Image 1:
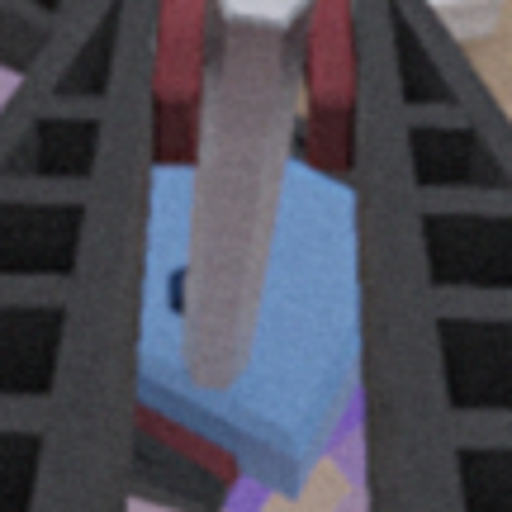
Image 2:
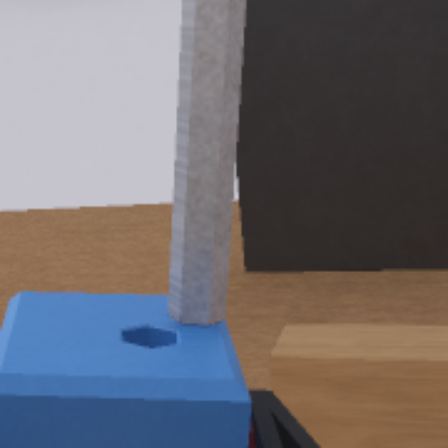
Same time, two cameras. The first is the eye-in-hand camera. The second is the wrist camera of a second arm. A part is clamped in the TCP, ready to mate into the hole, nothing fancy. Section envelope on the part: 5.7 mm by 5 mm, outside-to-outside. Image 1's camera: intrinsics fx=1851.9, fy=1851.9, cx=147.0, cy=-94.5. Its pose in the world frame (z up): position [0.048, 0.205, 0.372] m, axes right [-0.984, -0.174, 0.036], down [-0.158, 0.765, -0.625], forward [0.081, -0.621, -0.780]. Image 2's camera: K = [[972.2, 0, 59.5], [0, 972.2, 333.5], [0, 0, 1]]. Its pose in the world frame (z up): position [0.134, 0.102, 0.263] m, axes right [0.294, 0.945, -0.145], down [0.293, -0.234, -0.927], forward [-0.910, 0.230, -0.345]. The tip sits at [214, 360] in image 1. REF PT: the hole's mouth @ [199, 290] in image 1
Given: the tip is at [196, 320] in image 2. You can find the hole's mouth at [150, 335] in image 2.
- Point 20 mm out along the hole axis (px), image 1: [195, 202]
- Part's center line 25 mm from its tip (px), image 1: [227, 262]
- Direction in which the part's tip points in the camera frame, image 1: [0.00, 0.49, 0.87]
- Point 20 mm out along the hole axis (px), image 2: [160, 125]
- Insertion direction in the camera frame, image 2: [-0.01, 0.93, 0.36]
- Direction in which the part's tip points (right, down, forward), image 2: [-0.01, 0.95, 0.31]
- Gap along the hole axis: 0 mm
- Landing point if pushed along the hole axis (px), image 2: [196, 322]
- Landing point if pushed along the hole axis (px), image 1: [214, 361]
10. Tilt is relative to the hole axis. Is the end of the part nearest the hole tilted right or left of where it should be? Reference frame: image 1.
left
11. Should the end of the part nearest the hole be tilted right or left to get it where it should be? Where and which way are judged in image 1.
right
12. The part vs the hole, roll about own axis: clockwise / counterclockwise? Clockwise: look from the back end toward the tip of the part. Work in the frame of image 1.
Counterclockwise
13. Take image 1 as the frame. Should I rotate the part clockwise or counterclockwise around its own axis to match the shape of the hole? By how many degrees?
20° clockwise
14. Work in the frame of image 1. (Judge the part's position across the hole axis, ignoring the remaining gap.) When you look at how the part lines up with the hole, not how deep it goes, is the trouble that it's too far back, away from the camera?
No
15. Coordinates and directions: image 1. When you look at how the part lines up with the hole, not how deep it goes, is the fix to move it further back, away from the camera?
Yes
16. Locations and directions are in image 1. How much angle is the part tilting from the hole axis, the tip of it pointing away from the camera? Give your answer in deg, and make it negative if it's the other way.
1
